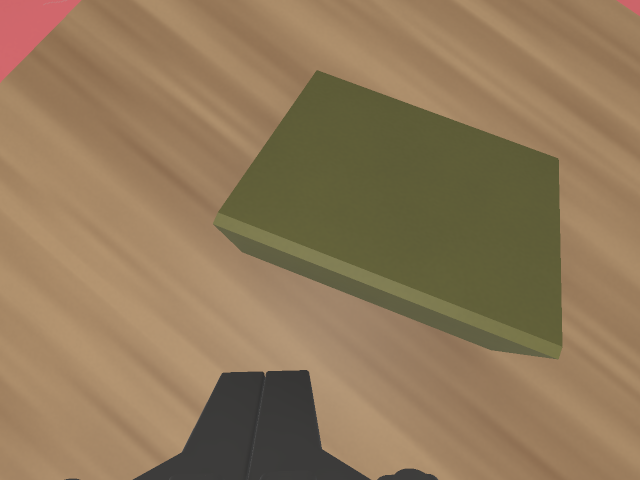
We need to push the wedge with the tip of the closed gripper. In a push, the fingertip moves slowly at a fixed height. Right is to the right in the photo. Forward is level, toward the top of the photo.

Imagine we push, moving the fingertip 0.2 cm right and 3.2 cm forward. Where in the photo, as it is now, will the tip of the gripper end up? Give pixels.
(280, 219)

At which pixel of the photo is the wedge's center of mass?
(397, 222)

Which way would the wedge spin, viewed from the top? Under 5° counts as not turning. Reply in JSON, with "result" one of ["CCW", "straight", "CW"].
{"result": "CW"}
